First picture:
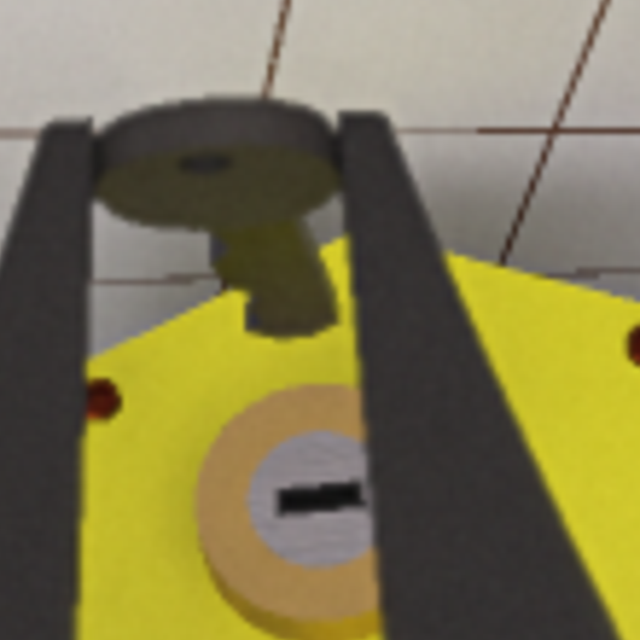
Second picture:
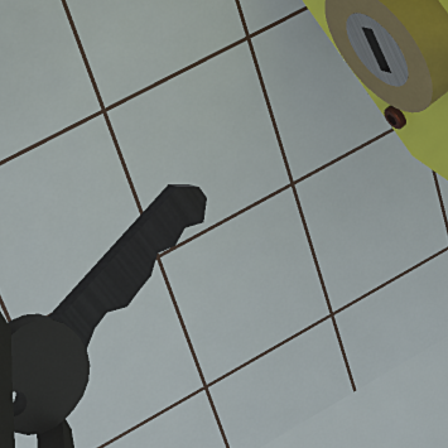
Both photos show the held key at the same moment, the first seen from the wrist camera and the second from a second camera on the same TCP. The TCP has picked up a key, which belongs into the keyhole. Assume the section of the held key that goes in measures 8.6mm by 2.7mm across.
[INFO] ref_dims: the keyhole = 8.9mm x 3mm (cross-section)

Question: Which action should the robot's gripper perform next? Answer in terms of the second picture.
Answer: Swing the key's back end 10° toward the top of the picture and 5° away from the viewer, pivoting on its tip. Turn it 2° anticlockwise, as seen from its back end. Shift the key 0.5 mm toward the top of the picture. Then slide it straight in.
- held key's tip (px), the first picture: (295, 324)
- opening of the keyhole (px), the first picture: (320, 498)
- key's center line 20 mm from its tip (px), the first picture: (260, 253)
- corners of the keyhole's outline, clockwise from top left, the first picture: (275, 489), (363, 480), (365, 508), (277, 516)
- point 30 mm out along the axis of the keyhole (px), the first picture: (306, 367)
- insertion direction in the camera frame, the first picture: [0.05, 0.58, 0.82]
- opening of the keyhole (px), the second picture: (376, 49)
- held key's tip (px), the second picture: (198, 191)
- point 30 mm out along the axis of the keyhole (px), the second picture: (238, 156)
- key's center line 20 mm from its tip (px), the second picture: (118, 279)
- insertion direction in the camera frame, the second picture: [0.79, -0.60, 0.12]
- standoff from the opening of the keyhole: 38.9 mm
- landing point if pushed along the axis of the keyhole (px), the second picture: (378, 52)
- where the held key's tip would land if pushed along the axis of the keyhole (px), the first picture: (314, 499)
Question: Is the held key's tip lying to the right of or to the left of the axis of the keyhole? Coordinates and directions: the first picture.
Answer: left
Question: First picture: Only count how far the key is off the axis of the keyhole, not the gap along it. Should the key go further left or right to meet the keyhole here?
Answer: right
